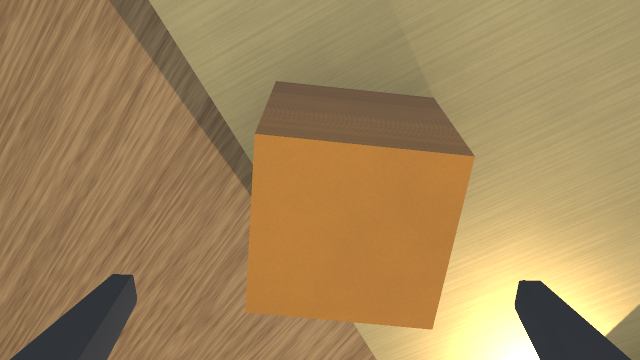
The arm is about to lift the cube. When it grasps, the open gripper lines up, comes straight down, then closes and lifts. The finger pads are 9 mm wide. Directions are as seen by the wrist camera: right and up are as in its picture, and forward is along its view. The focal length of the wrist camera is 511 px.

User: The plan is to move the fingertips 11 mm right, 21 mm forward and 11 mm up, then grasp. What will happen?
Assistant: The fingers miss it, and close on air.

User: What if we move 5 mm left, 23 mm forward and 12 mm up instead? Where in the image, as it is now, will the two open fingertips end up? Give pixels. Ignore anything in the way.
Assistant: (149, 229) and (468, 233)

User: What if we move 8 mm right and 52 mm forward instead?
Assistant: (214, 254) and (480, 258)

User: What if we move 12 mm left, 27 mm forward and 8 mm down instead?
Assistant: (127, 294) and (439, 298)
